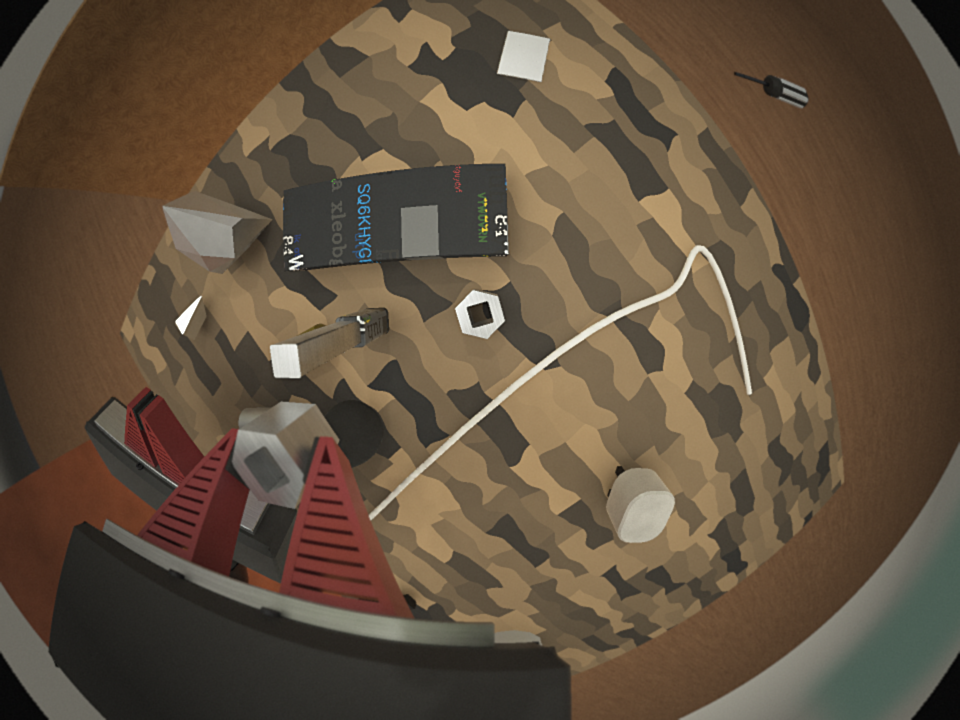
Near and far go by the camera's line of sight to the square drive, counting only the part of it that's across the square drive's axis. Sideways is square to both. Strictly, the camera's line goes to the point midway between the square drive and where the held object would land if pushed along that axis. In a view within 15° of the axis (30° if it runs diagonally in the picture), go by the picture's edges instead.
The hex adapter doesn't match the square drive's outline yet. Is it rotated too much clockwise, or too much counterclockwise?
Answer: It's rotated too much counterclockwise.

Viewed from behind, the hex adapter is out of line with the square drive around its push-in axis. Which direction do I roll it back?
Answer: Clockwise

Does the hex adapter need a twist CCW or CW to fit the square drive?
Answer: It needs a 29° twist CW.

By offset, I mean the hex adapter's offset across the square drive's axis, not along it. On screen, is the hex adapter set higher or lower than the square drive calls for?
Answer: lower

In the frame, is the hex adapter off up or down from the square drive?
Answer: down
